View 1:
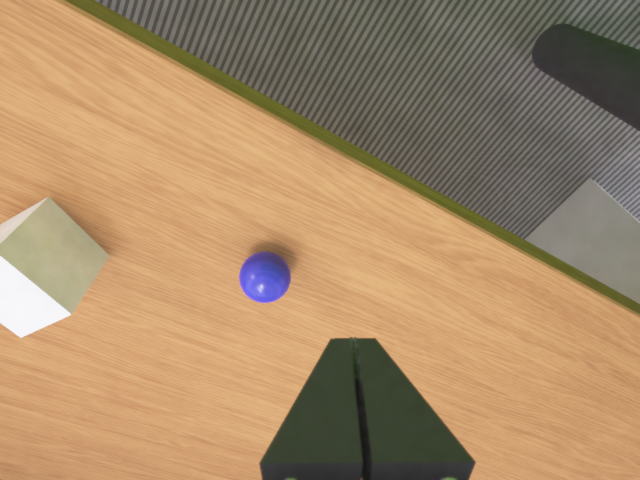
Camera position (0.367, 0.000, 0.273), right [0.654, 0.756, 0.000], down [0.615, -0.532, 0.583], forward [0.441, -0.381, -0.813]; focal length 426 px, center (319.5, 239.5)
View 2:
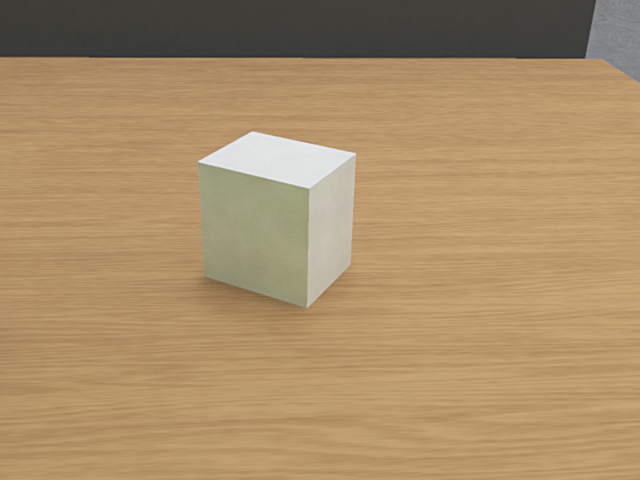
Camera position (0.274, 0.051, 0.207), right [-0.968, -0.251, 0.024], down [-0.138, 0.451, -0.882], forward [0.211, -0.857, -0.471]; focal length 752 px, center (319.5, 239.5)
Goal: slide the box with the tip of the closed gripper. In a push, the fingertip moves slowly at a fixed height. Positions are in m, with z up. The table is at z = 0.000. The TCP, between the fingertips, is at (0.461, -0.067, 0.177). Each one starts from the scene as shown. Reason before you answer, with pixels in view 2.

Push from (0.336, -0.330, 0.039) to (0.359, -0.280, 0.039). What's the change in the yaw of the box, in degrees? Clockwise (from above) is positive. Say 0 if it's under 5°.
Center of mass: (278, 216)
Path: (377, 181) to (314, 213)
Looking along the push, its line passes 0.020 m left of the center of mass.
Pushing on the left turns it clockwise.
Answer: 43

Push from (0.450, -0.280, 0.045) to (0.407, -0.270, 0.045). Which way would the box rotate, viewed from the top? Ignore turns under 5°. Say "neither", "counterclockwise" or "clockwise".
Center of mass: (278, 216)
Path: (148, 180) to (217, 198)
Looking along the push, its line passes 0.020 m right of the center of mass.
Pushing on the right turns it counterclockwise.
Answer: counterclockwise

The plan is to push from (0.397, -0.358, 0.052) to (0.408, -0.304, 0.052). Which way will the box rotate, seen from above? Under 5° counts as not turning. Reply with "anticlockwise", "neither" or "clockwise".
Center of mass: (278, 216)
Path: (286, 131) to (239, 162)
Looking along the push, its line passes 0.032 m right of the center of mass.
Pushing on the right turns it counterclockwise.
Answer: anticlockwise
